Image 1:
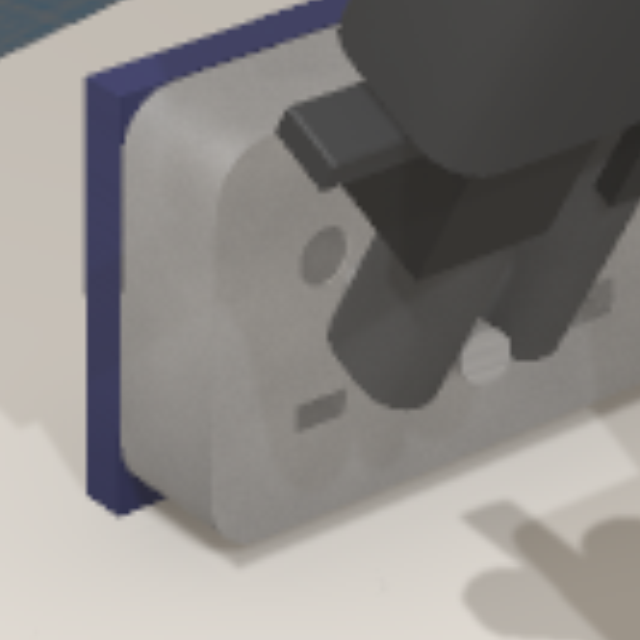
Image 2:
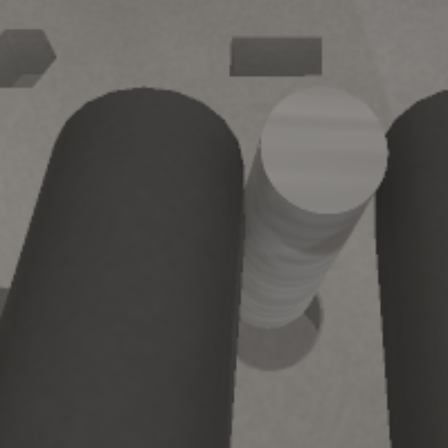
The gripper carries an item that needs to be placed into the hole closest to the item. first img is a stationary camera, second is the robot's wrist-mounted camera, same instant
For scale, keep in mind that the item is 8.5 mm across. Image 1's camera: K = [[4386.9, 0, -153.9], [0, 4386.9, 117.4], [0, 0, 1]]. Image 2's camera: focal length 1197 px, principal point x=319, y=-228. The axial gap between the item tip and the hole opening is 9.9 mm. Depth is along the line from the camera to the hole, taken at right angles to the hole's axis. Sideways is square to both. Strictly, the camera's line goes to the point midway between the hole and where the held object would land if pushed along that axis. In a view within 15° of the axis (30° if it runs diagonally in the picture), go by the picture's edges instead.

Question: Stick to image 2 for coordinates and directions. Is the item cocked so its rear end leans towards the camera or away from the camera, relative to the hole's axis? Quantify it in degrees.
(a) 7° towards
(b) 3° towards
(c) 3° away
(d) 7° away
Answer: a

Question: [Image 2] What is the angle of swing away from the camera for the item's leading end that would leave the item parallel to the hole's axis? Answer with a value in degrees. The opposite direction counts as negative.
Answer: -7

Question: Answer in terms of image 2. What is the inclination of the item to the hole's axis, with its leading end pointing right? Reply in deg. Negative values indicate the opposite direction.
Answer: -8

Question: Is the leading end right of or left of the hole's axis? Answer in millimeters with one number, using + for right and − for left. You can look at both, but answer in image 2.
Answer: 0.0
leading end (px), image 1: x=367, y=282
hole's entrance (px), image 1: x=324, y=257
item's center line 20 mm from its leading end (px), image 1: x=439, y=328
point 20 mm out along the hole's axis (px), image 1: x=411, y=309
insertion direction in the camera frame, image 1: [-0.56, -0.36, 0.74]
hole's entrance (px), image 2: x=271, y=314
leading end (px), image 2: x=268, y=275
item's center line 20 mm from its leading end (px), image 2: x=299, y=205
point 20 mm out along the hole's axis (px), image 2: x=264, y=228
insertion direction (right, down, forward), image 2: [0.00, 0.68, 0.73]
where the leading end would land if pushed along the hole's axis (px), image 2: x=271, y=315
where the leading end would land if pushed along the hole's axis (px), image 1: x=324, y=256
